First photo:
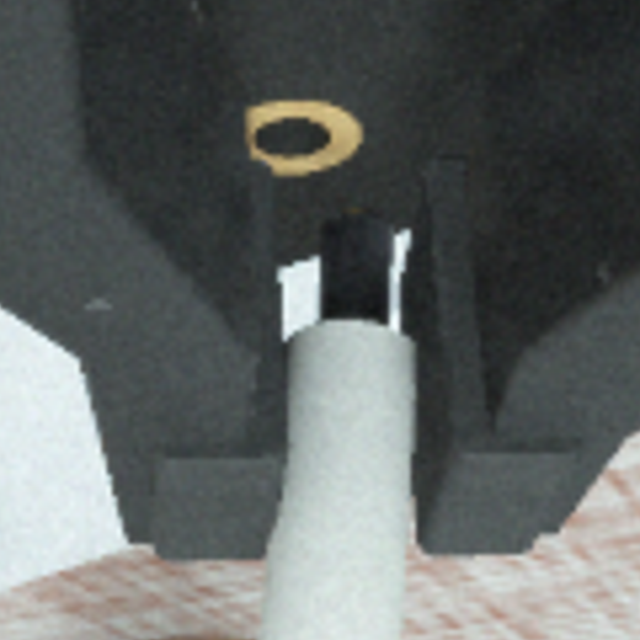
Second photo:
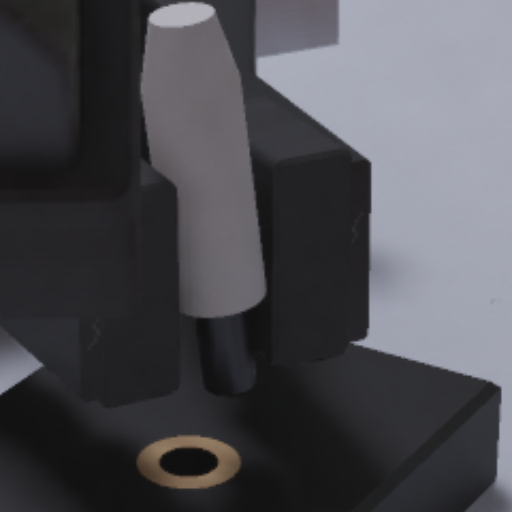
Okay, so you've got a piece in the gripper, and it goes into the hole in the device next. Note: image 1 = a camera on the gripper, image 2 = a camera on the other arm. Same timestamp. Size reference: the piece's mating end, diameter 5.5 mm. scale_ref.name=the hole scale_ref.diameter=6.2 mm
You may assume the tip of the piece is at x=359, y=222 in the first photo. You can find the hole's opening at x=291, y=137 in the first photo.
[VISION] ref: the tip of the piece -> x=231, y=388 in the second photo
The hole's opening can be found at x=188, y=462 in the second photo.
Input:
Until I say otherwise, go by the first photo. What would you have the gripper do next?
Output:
Tilt the piece's tail end 7 degrees to the right and 2 degrees away from the viewer, pivoting on its leading end. Move the piece 5 mm to the left and 1 mm toward the viewer. Then push it straight in.
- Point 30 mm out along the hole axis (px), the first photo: x=311, y=501
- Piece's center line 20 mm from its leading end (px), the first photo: x=343, y=463
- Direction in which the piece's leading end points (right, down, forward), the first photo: [0.11, -0.92, 0.38]
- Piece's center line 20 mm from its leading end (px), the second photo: x=207, y=214
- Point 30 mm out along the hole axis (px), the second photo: x=187, y=195
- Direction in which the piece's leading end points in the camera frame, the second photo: [0.13, 0.90, 0.42]
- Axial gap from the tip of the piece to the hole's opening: 8 mm
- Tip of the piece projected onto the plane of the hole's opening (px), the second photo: x=230, y=452
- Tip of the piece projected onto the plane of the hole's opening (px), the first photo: x=352, y=138
